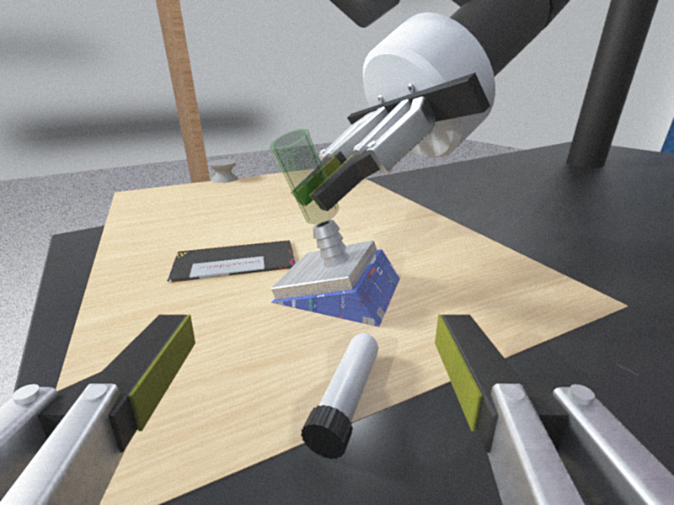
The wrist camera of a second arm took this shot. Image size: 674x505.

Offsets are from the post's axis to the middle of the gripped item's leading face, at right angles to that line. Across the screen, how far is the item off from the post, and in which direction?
1.8 mm to the right
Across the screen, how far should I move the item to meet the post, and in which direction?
1.8 mm to the left
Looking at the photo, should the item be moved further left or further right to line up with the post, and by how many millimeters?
Further left, 1.8 mm
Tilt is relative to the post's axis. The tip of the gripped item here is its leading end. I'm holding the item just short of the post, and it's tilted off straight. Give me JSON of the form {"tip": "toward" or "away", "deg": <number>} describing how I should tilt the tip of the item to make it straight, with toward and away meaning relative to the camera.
{"tip": "toward", "deg": 19}
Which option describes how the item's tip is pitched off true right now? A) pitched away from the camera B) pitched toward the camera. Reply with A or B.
A
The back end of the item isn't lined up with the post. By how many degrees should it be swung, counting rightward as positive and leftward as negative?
+3°
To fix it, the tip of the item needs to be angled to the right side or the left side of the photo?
It needs to be angled to the left side.
